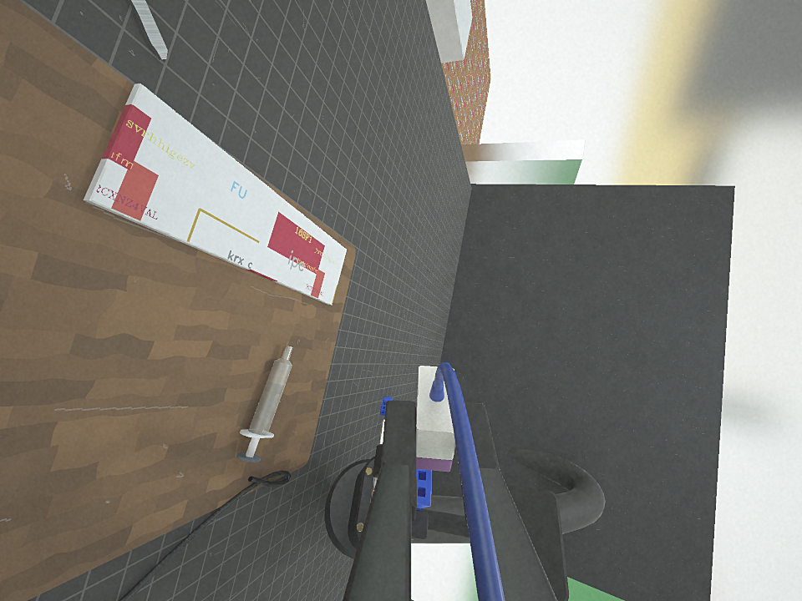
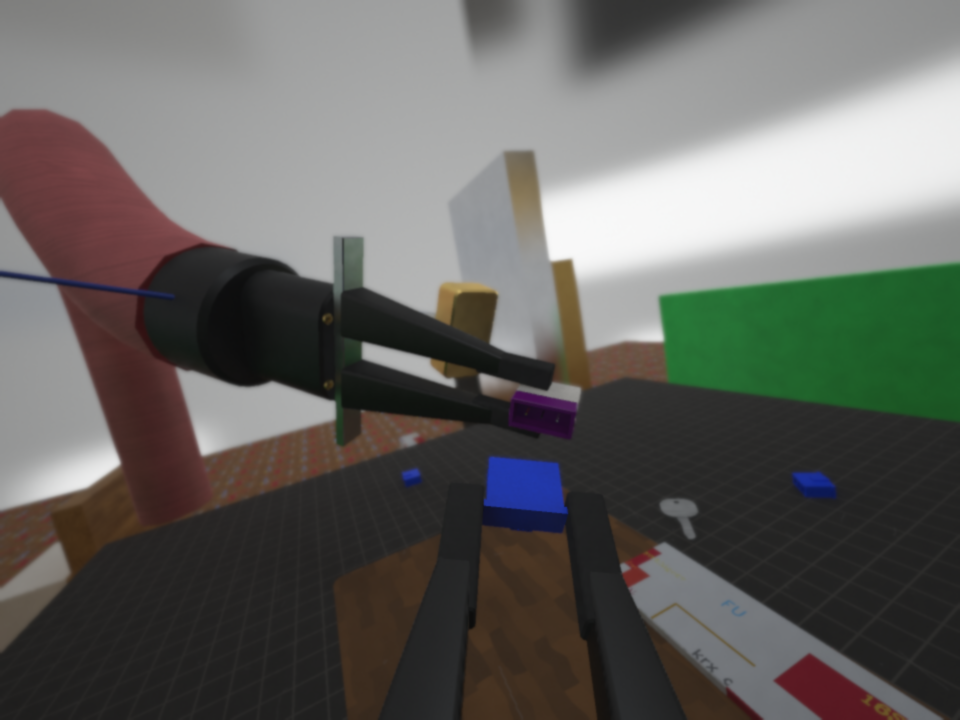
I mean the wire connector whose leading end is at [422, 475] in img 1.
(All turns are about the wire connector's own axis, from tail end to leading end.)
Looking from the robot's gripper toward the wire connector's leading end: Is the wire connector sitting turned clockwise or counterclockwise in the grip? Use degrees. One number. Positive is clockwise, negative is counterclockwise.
2
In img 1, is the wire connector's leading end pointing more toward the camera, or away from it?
Toward
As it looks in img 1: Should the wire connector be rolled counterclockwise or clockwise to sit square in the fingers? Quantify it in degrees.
Clockwise, 2 degrees
